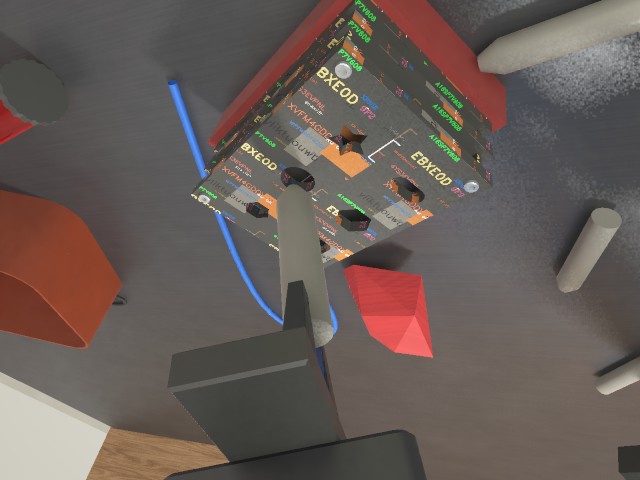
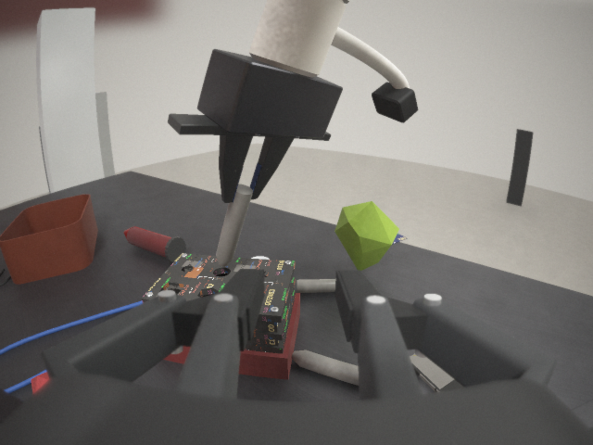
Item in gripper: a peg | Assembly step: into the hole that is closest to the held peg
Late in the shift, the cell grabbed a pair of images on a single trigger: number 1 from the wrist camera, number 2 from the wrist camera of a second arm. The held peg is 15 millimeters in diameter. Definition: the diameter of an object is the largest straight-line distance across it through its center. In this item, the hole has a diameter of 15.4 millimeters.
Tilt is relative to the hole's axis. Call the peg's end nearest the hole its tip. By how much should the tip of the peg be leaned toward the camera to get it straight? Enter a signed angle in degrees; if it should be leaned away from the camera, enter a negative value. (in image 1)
17°
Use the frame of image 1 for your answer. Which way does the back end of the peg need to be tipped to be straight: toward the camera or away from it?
The back end needs to be tipped away from the camera.
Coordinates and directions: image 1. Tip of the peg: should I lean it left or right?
Right.
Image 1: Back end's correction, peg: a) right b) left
b
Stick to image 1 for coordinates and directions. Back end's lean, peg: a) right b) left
a
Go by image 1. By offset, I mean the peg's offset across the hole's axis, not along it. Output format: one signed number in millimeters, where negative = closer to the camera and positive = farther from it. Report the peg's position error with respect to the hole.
-1.6
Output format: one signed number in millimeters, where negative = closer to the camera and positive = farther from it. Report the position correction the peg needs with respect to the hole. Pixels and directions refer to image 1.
1.6
